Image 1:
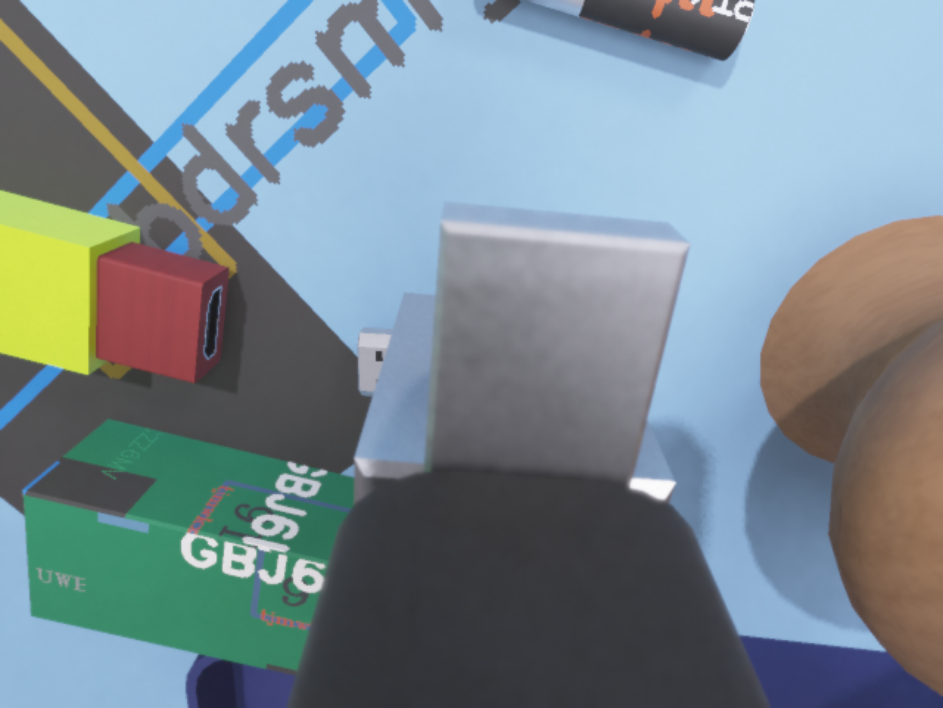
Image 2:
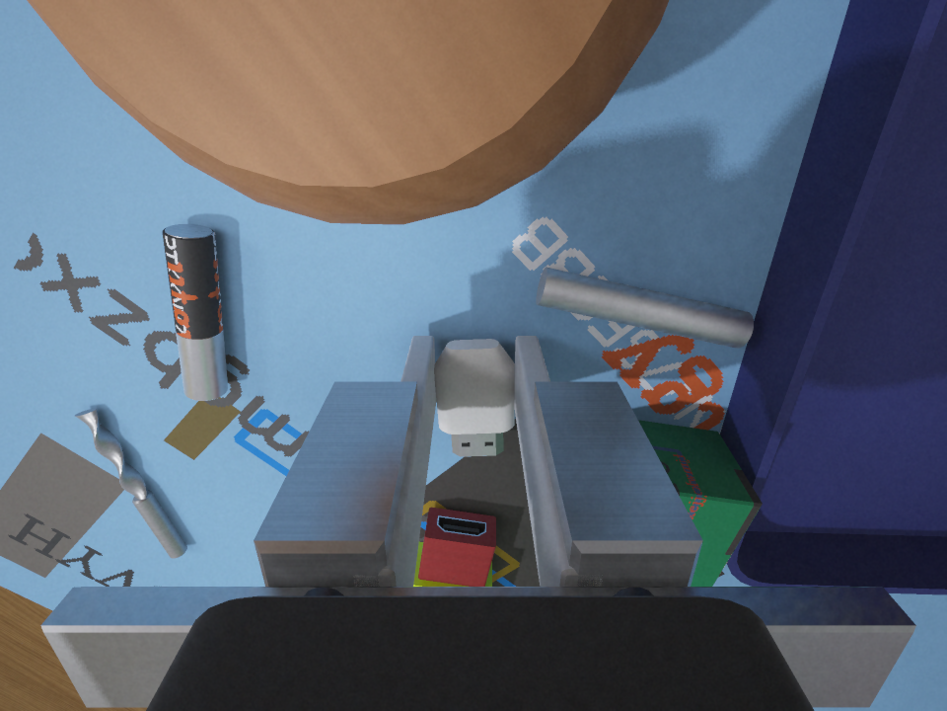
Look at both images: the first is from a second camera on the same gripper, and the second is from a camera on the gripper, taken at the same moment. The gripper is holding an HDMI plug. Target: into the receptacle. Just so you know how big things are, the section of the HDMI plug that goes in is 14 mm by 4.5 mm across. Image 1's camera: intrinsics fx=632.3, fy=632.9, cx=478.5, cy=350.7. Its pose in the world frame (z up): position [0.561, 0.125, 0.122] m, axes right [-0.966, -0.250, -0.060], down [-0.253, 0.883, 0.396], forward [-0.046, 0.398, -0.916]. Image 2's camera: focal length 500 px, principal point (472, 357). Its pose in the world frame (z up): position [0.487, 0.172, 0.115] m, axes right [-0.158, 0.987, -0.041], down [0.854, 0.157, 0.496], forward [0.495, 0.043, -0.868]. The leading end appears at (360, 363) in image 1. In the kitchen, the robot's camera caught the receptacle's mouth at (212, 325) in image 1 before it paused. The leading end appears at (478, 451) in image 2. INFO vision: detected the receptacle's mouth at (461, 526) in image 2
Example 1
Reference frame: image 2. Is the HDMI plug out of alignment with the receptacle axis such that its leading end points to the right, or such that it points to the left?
Right
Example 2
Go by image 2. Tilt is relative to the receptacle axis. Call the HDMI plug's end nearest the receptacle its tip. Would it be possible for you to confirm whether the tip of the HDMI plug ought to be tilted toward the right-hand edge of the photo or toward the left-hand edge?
It ought to be tilted toward the left-hand edge.
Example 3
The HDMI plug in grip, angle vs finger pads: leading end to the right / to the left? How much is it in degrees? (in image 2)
Right, 3°
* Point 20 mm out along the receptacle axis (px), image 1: (311, 350)
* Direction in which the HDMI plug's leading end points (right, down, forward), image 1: [-1.00, -0.06, 0.02]
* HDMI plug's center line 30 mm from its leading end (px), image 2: (473, 355)
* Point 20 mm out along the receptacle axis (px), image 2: (472, 478)
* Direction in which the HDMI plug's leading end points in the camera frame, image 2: [0.04, 0.88, 0.48]
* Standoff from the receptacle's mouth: 30.1 mm
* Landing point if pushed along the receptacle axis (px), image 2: (461, 526)
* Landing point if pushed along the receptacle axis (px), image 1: (211, 325)
